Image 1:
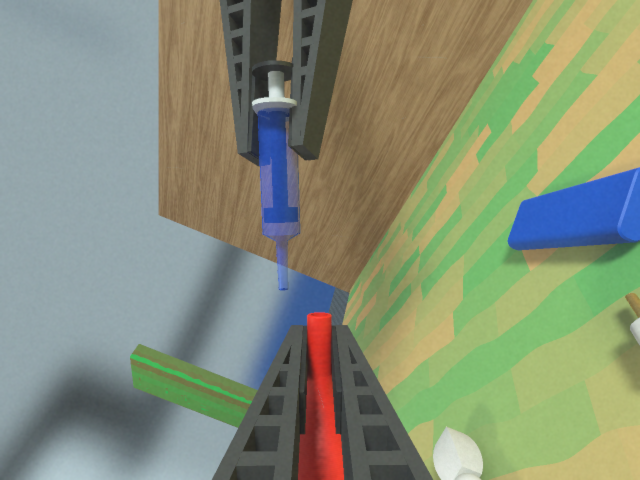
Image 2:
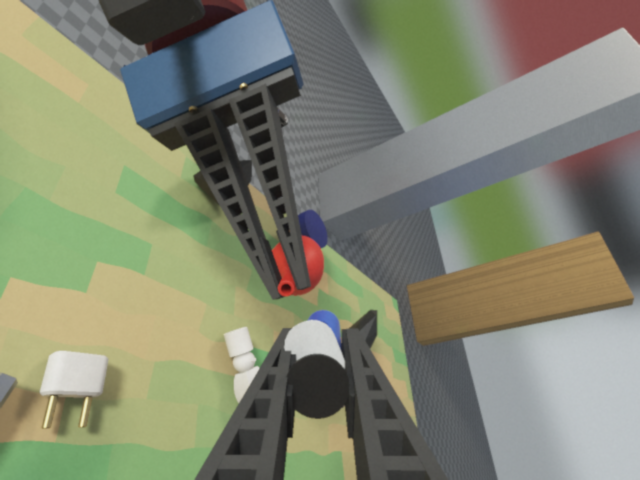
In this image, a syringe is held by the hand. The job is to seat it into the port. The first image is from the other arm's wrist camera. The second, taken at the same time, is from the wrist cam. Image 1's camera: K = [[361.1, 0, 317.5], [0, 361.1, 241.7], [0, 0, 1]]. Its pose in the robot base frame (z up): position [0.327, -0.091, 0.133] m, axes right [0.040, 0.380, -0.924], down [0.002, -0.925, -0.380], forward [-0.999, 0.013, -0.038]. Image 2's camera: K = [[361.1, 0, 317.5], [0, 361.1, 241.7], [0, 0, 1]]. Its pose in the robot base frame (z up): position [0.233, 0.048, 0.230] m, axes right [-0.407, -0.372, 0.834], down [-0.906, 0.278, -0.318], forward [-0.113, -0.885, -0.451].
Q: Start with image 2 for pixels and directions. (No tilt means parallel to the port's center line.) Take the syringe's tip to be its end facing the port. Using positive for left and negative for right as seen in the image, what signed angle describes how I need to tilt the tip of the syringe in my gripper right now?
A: 2°
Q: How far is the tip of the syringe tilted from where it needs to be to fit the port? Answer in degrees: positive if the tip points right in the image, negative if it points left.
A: +2°
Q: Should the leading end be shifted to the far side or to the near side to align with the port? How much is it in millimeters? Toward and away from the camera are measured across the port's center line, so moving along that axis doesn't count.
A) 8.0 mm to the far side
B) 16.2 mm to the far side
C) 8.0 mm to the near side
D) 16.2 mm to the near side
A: C
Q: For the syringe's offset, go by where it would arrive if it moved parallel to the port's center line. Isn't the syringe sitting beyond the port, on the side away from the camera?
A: Yes
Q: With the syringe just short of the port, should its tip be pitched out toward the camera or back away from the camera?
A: Out toward the camera
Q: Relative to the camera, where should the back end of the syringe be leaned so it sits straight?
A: Away from the camera
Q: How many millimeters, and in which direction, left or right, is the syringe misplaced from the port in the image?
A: 23.0 mm, right
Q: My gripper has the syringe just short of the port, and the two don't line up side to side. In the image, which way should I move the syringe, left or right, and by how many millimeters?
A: Left, 23.0 mm
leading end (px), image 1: [283, 289]
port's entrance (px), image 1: [319, 314]
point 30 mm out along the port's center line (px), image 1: [319, 232]
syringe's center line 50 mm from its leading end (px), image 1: [279, 168]
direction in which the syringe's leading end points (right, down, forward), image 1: [0.02, 0.99, 0.10]
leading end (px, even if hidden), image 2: [324, 314]
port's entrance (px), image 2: [286, 288]
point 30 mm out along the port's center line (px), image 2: [279, 305]
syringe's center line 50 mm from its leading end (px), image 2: [321, 344]
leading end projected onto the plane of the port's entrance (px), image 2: [324, 310]
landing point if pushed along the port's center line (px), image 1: [283, 305]
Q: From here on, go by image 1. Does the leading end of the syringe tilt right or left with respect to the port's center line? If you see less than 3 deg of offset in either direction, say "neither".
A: neither
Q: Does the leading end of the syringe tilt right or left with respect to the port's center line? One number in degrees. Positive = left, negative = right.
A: -1
